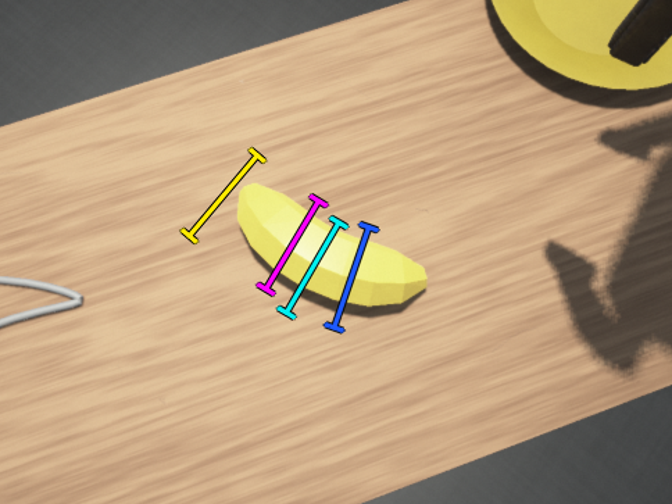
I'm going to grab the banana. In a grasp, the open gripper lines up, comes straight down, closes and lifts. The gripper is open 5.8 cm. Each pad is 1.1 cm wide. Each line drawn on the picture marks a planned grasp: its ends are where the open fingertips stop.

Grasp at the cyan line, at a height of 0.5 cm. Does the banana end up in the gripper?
Yes.
